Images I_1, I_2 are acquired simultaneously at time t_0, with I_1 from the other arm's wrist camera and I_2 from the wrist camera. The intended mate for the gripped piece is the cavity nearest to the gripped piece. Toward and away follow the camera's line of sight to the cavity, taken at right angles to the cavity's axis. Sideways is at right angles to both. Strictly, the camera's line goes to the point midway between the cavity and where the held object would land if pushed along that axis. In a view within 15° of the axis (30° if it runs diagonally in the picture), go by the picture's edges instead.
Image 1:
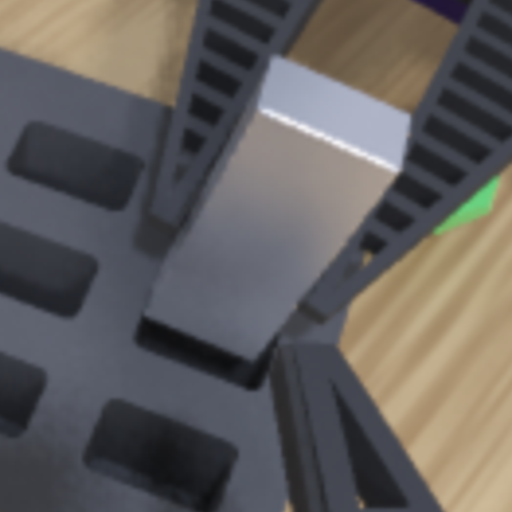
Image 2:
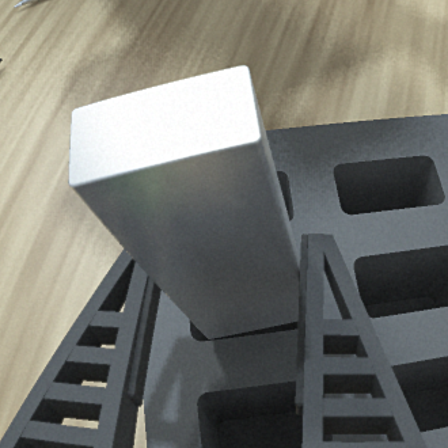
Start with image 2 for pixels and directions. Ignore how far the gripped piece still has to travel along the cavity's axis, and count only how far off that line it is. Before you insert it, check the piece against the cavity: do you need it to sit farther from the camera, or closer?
Farther
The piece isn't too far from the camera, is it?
No, it isn't.
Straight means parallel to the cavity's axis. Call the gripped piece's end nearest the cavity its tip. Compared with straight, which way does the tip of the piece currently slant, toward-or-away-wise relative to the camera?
Away from the camera
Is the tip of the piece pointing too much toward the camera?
No
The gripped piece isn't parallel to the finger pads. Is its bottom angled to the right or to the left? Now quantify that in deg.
5.1 degrees right
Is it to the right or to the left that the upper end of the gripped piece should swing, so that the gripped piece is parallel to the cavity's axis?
Right
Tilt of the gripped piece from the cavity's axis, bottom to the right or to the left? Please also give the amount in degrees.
7.2 degrees right
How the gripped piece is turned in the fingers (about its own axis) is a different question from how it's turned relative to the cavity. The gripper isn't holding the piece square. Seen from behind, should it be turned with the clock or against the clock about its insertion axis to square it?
It should be turned with the clock.
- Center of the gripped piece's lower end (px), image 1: [207, 314]
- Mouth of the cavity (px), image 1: [207, 336]
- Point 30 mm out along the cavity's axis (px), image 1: [239, 254]
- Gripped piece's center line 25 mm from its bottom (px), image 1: [251, 245]
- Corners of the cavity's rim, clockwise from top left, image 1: [156, 279], [283, 328], [260, 394], [129, 344]
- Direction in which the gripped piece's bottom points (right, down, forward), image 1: [-0.13, 0.45, 0.88]
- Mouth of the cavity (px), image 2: [248, 302]
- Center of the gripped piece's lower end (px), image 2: [255, 303]
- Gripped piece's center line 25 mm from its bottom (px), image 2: [228, 256]
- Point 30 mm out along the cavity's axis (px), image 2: [235, 234]
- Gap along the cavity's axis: 4.0 mm
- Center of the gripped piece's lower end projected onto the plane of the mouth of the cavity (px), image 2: [256, 310]
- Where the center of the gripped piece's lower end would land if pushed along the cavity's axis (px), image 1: [203, 324]
